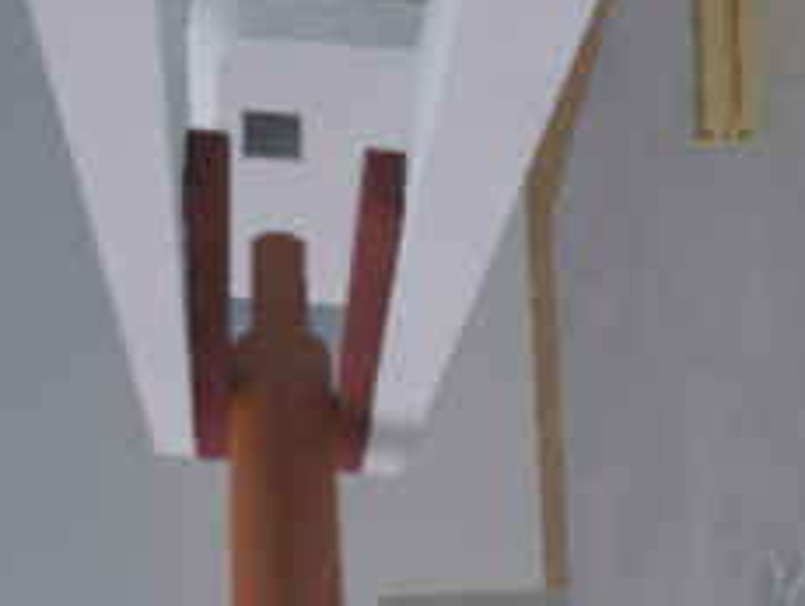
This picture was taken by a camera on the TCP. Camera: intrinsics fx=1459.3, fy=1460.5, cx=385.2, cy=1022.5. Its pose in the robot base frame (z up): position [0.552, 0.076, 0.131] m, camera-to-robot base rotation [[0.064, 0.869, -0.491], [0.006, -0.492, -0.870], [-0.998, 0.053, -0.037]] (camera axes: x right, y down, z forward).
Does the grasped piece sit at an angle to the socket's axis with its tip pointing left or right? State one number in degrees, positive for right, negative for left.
-2.1

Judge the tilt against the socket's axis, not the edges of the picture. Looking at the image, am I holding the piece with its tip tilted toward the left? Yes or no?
Yes

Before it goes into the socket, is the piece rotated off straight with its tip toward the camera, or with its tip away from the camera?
It's rotated with its tip toward the camera.

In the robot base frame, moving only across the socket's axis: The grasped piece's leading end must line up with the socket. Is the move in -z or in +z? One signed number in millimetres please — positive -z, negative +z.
-0.4

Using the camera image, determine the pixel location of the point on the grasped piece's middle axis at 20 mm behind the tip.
(282, 438)

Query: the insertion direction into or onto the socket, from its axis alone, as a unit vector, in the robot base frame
[-1.00, 0.00, -0.04]

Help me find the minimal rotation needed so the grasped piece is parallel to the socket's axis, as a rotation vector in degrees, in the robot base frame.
[0, -2, 3]

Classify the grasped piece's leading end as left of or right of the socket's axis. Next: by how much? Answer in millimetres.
0.5 mm right

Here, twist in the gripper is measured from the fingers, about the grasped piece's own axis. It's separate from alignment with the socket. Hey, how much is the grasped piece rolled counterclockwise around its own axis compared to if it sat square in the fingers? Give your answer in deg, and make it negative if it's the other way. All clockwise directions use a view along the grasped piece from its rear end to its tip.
2.3

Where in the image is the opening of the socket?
(272, 136)

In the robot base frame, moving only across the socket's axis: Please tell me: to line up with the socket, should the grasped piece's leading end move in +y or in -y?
+y

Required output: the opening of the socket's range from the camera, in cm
12.8 cm

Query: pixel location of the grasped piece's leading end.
(276, 239)

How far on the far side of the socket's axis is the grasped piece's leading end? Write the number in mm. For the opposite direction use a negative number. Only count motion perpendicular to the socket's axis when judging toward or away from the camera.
1.2

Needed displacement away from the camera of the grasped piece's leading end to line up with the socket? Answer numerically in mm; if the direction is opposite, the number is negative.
-1.2

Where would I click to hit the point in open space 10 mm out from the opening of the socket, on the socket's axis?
(270, 216)

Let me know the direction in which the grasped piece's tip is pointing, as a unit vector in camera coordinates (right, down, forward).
[-0.05, -0.89, 0.44]

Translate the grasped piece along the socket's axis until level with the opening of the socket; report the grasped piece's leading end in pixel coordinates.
(279, 152)

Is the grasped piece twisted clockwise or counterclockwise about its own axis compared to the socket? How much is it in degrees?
0.8° counterclockwise

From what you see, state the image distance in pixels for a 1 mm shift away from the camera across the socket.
13.6
